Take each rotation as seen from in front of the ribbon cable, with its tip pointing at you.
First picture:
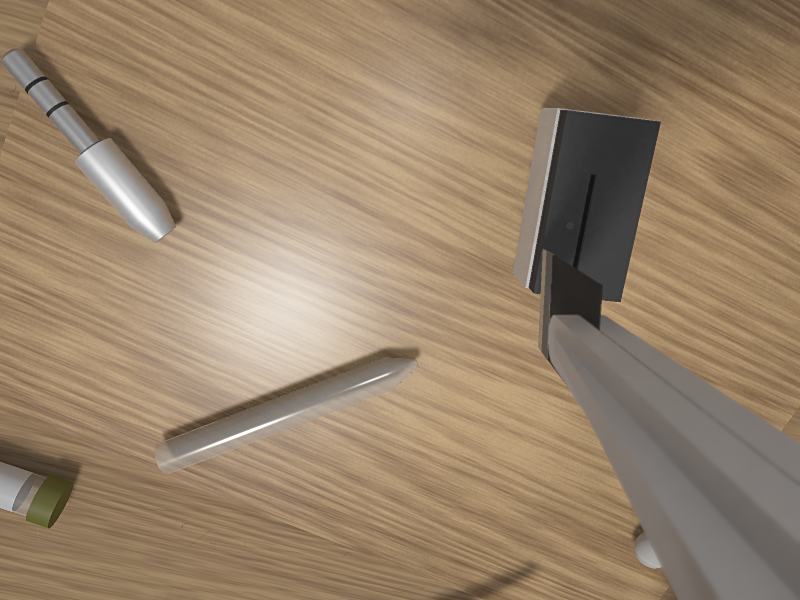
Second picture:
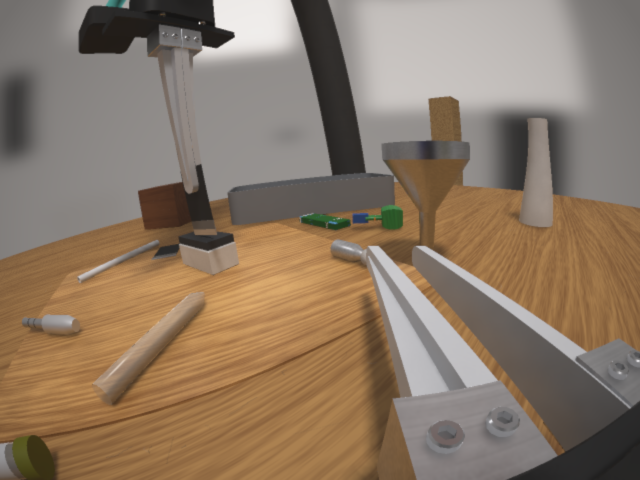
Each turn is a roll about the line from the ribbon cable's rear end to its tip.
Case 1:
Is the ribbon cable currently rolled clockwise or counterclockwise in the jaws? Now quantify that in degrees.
0 deg
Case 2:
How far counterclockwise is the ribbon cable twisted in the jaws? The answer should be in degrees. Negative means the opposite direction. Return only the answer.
0
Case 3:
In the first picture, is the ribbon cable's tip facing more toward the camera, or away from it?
Away
